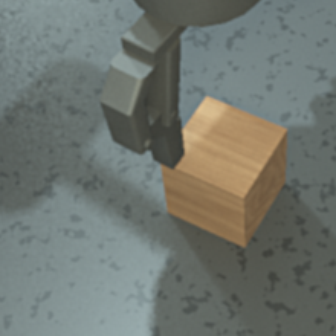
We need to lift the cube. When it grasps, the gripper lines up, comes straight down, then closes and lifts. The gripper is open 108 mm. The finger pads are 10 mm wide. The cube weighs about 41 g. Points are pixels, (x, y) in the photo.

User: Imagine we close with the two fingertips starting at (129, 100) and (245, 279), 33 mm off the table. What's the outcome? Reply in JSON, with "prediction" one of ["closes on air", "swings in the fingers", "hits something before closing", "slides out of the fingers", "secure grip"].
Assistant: {"prediction": "slides out of the fingers"}
